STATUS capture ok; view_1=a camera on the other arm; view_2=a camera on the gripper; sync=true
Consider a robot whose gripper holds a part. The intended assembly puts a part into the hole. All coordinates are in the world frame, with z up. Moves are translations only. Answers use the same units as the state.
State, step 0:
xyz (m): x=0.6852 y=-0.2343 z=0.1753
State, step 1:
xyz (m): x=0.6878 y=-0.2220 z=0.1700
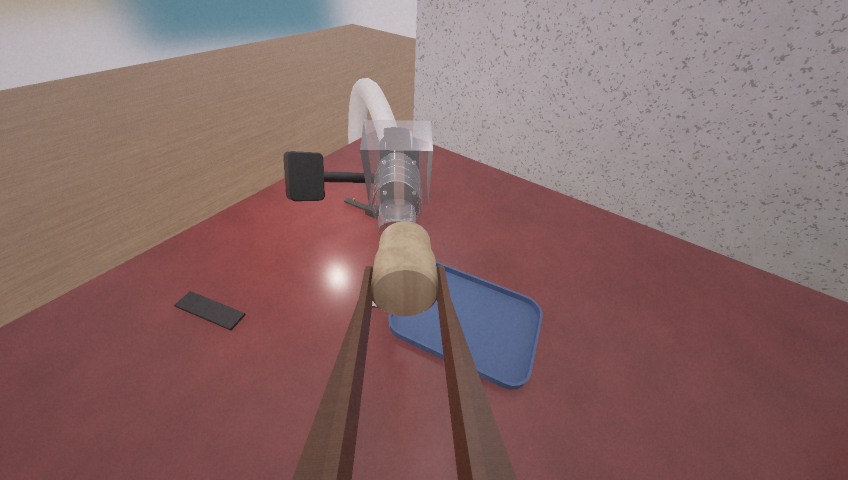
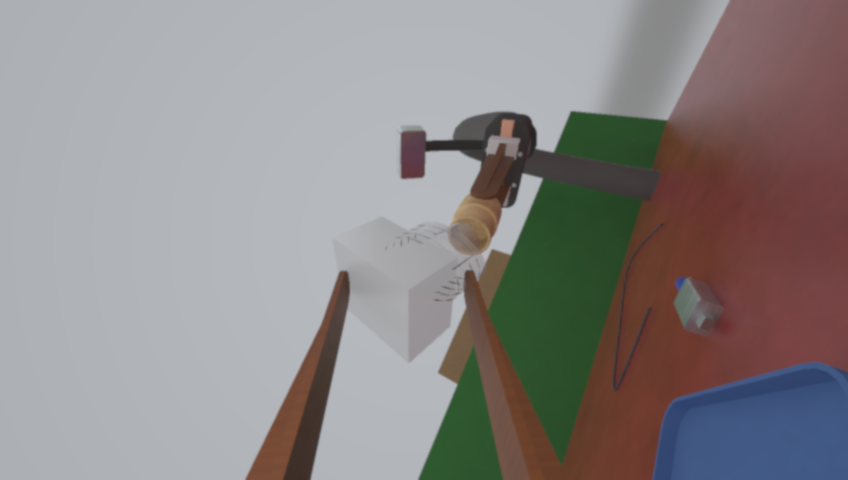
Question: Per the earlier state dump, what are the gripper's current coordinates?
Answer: x=0.6878 y=-0.2220 z=0.1700
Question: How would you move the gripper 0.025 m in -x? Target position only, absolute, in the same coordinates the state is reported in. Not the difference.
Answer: x=0.6628 y=-0.2220 z=0.1700
